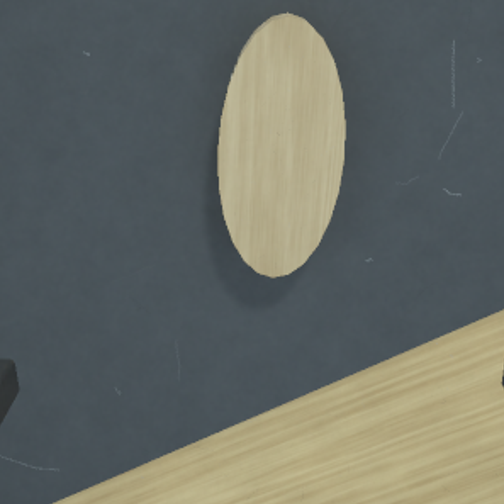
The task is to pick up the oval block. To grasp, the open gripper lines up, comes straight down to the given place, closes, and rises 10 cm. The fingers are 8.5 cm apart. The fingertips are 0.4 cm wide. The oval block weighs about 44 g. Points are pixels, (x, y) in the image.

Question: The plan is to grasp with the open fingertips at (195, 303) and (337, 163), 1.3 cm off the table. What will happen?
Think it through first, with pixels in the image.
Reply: Way in: a finger hits the oval block at (334, 161).
Answer: A finger hits the oval block on the way in.
